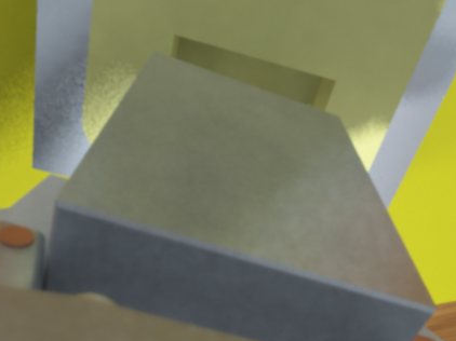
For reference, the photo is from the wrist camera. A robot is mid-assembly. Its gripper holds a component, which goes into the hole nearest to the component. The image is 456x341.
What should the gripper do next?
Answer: Turn the component 3.9° counterclockwise, as seen from its tail end. Shift the component 4 mm right and 1 mm away from the camera. Then guide it straight in.
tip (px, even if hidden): [227, 148]
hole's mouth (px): [240, 117]
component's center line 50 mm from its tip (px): [221, 243]
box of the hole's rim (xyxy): [153, 34, 336, 187]
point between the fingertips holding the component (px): [220, 254]
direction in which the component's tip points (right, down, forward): [0.01, -0.57, 0.82]
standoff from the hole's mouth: 30 mm
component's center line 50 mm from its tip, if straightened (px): [220, 241]
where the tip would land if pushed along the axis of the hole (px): [229, 115]
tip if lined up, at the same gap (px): [240, 151]
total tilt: 0.8°
